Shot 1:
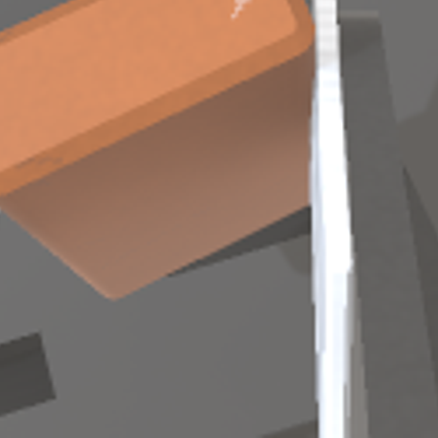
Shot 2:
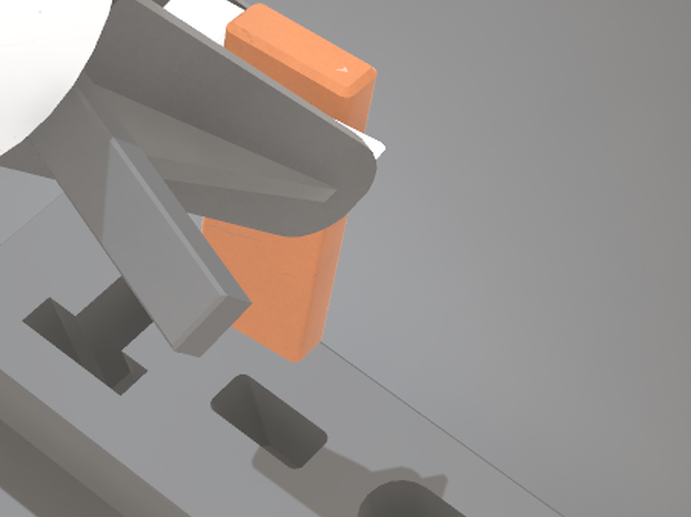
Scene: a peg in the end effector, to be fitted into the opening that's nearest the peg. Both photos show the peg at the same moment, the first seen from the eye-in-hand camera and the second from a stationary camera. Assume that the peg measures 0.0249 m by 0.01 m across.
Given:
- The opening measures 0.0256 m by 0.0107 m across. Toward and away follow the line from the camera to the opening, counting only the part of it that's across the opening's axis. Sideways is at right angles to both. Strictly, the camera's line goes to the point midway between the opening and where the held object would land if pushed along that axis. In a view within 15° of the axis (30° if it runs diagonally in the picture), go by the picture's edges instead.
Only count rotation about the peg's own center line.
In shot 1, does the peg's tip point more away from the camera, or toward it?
Away

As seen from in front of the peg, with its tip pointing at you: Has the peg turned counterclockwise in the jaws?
No

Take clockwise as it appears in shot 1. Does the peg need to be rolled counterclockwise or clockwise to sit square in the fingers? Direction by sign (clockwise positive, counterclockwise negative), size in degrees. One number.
25
